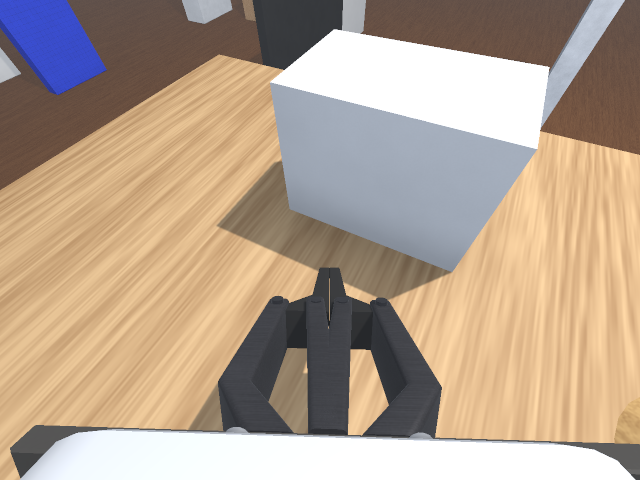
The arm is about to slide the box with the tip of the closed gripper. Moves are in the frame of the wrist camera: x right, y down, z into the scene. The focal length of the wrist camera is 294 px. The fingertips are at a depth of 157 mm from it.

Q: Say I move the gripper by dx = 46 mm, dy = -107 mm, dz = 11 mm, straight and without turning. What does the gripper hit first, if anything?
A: The box

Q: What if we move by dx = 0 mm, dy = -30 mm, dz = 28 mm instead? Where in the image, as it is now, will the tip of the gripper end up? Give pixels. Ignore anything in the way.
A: [327, 227]

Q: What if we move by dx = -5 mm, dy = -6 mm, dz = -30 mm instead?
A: [319, 277]

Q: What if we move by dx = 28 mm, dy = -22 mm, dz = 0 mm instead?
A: [381, 240]

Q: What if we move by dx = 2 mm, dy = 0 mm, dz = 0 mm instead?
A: [332, 281]

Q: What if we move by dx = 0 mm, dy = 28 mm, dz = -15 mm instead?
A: [330, 343]

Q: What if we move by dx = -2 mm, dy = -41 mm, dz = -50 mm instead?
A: [328, 188]

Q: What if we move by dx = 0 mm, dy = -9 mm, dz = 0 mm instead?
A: [329, 264]
